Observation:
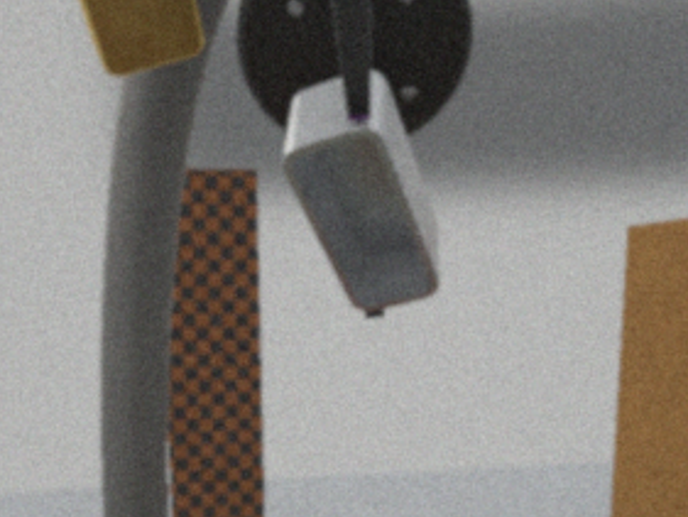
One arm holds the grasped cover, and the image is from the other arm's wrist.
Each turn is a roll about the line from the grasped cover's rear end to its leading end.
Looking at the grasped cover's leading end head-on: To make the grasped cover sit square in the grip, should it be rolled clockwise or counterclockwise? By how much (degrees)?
clockwise, 17°
